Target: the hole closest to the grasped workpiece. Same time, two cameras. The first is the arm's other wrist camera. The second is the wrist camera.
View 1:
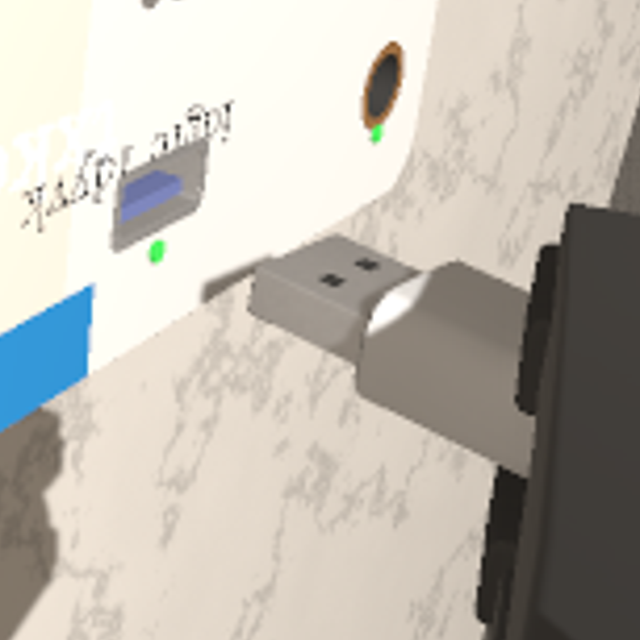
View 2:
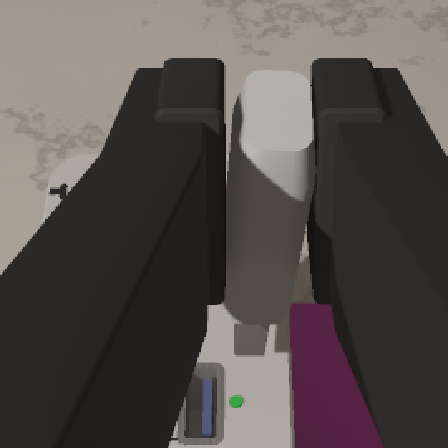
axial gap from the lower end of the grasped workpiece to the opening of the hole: 8.6 mm
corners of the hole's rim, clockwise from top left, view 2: [186, 368], [217, 368], [216, 438], [184, 438]
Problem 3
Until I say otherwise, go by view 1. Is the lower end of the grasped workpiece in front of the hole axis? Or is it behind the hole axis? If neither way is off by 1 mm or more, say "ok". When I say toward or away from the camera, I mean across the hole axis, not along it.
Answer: behind
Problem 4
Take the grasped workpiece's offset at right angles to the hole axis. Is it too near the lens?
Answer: No
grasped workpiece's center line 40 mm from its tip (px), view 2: [271, 160]
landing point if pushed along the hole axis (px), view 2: [248, 354]
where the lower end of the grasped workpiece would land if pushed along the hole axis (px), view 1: [205, 243]
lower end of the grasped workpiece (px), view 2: [249, 321]
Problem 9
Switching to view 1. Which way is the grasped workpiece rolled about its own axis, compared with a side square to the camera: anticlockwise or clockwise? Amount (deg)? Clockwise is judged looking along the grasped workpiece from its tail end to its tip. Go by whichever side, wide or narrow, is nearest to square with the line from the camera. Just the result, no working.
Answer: anticlockwise, 28 degrees
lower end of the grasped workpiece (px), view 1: [291, 271]
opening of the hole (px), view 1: [161, 192]
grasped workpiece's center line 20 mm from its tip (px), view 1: [487, 363]
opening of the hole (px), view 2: [201, 402]
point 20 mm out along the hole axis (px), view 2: [197, 321]
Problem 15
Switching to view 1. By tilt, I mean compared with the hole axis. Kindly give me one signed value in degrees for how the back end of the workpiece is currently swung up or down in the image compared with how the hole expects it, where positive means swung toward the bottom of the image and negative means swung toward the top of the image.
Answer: +6°
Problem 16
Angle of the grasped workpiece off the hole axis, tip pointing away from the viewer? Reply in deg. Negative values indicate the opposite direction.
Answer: 6
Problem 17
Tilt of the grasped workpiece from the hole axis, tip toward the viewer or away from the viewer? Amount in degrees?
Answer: away, 6 degrees
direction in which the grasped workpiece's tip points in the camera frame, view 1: [-0.87, -0.41, 0.26]
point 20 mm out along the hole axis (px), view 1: [378, 260]
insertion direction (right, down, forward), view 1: [-0.94, -0.31, 0.17]
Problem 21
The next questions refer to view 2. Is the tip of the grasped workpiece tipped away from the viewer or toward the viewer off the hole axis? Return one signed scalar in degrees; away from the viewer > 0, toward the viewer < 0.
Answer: 8
